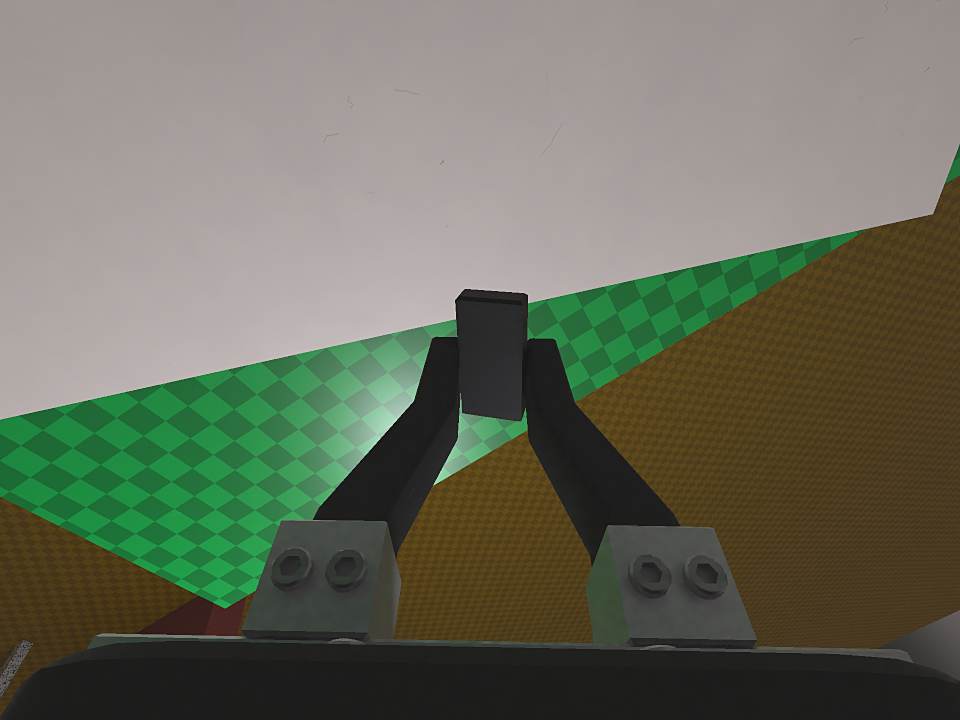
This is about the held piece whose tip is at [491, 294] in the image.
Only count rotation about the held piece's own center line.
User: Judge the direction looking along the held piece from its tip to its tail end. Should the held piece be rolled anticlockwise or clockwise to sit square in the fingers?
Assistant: Anticlockwise
